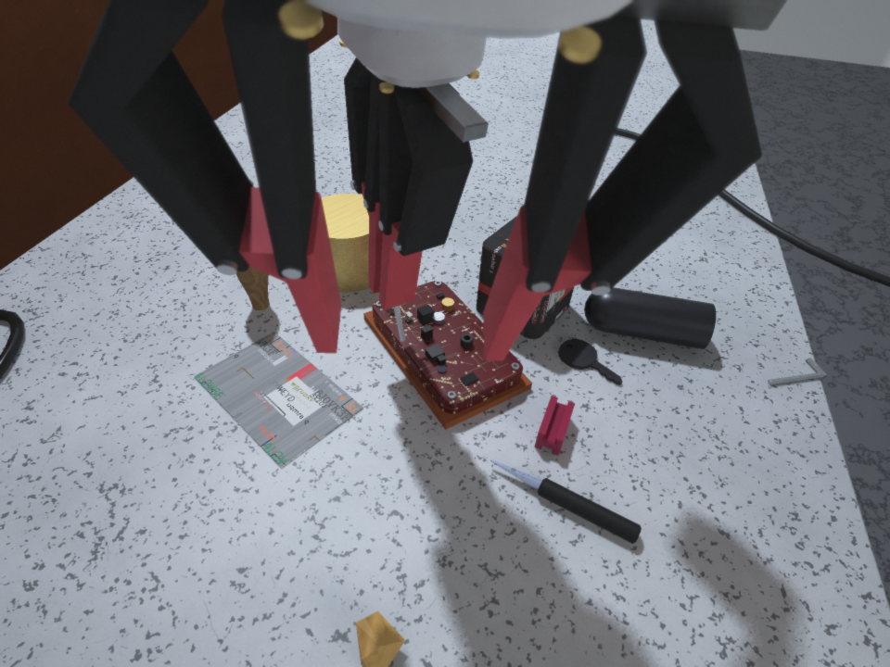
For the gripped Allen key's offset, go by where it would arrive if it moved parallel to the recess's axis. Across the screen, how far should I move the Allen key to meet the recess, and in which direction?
36.7 mm to the right
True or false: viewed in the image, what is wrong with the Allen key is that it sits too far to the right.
False
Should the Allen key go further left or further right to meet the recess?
right
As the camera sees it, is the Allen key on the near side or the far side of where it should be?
the near side
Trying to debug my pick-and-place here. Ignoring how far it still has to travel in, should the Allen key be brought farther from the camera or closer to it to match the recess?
Farther
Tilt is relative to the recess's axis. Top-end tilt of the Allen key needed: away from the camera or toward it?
The top end needs tilting 16° toward the camera.
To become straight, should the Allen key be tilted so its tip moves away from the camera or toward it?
It should be tilted so its tip moves away from the camera.
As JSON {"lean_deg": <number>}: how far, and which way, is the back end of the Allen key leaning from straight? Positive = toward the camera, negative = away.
{"lean_deg": -16}
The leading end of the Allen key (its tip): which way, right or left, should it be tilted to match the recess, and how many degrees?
Left, 11°
